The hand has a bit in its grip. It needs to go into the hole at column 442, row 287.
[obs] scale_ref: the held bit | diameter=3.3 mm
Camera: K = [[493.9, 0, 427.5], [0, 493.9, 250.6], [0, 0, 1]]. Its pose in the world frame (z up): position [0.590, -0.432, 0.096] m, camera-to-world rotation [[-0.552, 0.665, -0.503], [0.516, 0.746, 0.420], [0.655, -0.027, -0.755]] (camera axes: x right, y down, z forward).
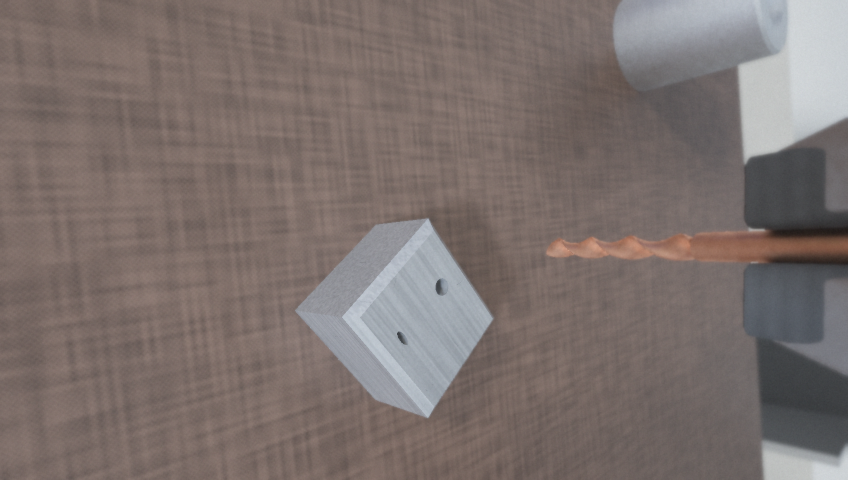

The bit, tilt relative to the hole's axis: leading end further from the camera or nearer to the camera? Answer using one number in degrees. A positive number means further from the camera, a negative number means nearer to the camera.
21

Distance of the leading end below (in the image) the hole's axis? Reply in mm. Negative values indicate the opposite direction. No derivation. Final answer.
-7.3

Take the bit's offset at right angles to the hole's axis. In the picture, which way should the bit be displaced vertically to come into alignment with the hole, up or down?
Down

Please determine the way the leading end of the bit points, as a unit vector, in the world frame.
[-0.29, 0.22, -0.93]

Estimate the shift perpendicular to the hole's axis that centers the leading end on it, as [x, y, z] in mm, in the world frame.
[6.8, 3.7, 0.0]

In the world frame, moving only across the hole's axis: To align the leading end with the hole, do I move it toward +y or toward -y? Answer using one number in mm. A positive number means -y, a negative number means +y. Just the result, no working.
-3.7

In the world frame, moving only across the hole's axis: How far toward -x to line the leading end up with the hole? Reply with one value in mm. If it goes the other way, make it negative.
-6.8

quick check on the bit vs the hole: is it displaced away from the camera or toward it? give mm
away from the camera, 2.4 mm

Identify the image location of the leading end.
[552, 247]

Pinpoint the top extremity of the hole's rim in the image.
[442, 278]

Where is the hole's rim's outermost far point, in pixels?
[448, 286]

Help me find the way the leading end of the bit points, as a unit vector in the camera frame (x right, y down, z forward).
[-0.34, 0.00, 0.94]

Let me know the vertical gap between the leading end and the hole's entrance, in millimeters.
25.3

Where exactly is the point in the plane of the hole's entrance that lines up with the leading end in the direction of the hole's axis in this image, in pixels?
[450, 251]

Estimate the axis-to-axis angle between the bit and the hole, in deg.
21
